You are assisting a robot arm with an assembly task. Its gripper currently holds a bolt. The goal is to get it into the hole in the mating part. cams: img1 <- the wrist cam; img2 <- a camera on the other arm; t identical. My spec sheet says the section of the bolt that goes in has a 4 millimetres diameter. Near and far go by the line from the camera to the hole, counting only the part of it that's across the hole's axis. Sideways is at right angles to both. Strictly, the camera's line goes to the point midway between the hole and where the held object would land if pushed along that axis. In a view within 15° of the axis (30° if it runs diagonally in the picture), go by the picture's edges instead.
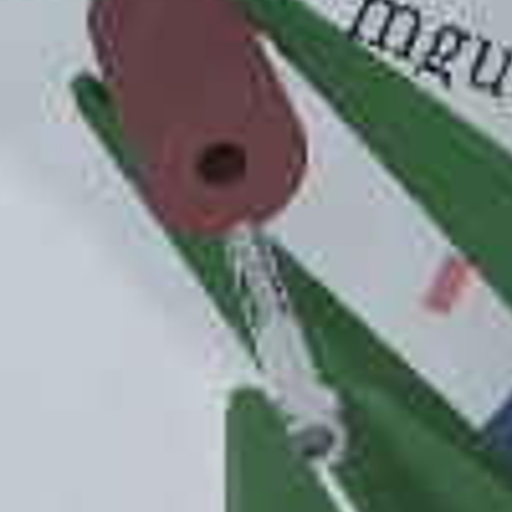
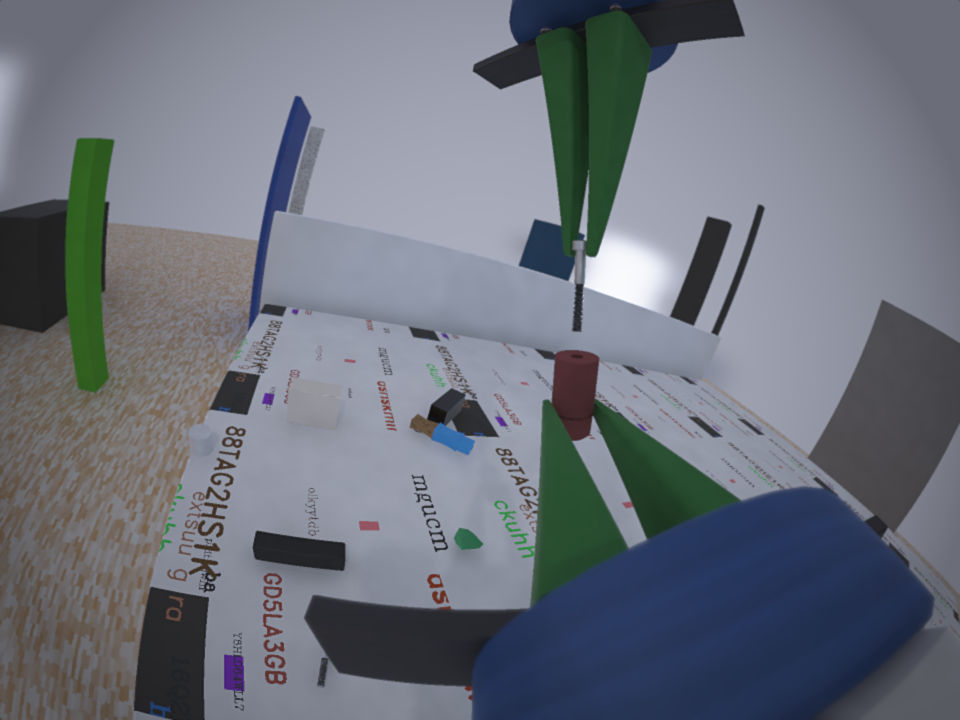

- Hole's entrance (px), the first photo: (222,164)
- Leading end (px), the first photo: (243,241)
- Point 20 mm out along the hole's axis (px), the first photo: (270,288)
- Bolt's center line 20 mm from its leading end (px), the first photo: (284,358)
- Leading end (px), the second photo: (576,331)
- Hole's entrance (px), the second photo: (577,356)
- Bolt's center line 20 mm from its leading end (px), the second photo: (579,275)
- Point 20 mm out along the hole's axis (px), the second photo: (581,302)
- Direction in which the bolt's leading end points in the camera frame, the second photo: [-0.03, 0.98, 0.21]
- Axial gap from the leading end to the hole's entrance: 9.8 mm
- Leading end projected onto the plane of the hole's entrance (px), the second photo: (574,357)
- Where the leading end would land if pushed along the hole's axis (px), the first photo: (221,183)
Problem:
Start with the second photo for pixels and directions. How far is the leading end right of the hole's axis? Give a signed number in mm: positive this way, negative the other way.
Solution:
-0.9
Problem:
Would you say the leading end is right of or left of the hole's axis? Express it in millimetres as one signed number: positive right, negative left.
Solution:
-0.9
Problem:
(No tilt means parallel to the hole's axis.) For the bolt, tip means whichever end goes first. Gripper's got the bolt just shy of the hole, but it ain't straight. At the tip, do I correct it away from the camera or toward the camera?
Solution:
Away
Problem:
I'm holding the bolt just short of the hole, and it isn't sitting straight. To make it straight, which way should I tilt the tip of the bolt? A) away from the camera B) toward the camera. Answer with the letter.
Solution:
A
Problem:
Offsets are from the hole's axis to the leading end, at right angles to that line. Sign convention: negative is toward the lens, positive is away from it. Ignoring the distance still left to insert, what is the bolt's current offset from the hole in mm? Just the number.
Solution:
-1.8
